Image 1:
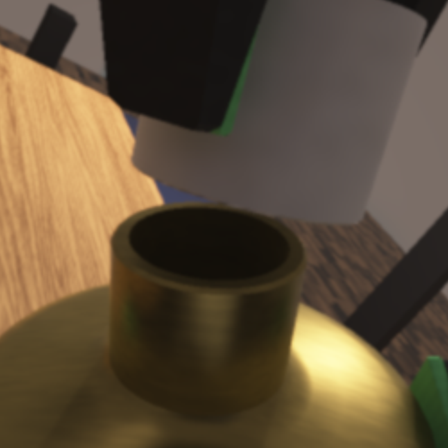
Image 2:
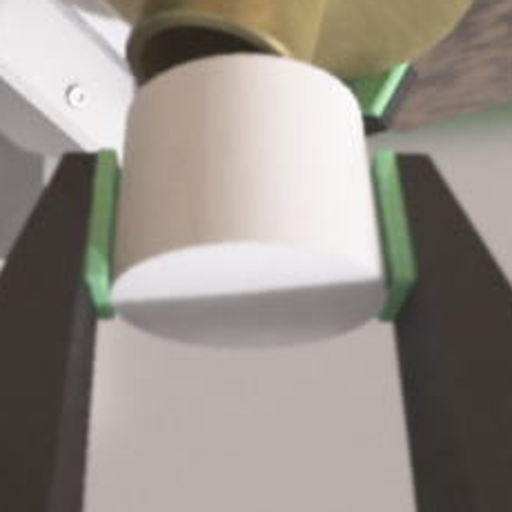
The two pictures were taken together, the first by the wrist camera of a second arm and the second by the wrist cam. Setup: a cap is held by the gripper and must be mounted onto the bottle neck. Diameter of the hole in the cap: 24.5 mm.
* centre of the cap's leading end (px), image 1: (244, 187)
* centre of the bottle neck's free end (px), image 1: (208, 239)
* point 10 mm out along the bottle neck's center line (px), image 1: (216, 161)
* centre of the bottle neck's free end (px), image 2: (211, 77)
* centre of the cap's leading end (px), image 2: (241, 125)
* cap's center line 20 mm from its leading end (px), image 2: (246, 284)
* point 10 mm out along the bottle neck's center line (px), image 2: (190, 141)
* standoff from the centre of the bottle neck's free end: 5.6 mm
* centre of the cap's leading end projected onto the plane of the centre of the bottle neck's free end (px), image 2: (251, 89)
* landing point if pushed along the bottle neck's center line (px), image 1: (239, 228)
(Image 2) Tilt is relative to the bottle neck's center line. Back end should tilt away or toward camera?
away
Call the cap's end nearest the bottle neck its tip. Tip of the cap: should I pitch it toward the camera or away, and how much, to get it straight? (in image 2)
Toward, 2°
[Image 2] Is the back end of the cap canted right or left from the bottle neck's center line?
right
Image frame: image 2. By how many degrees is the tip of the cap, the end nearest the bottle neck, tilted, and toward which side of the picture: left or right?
15° to the left
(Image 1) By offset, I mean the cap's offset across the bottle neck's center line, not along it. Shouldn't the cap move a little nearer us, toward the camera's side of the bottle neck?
Yes
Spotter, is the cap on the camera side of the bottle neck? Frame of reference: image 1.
No
